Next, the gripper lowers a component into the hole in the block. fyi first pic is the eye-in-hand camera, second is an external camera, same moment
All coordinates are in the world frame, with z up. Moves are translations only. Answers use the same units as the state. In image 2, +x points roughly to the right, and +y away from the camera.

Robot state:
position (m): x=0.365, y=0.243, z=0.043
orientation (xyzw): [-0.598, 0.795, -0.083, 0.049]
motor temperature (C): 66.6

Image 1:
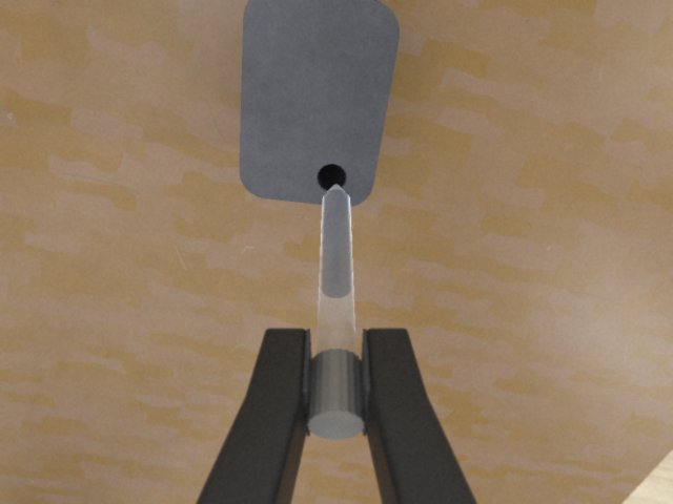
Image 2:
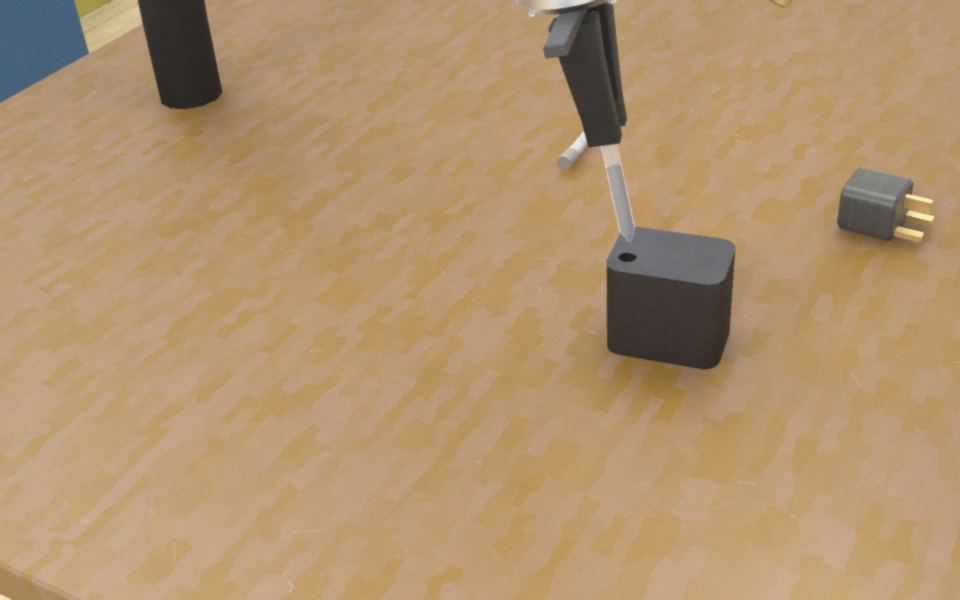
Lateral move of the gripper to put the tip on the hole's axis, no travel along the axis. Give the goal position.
x=0.364, y=0.245, z=0.043

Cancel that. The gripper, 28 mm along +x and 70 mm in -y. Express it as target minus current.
x=0.028, y=-0.070, z=0.000
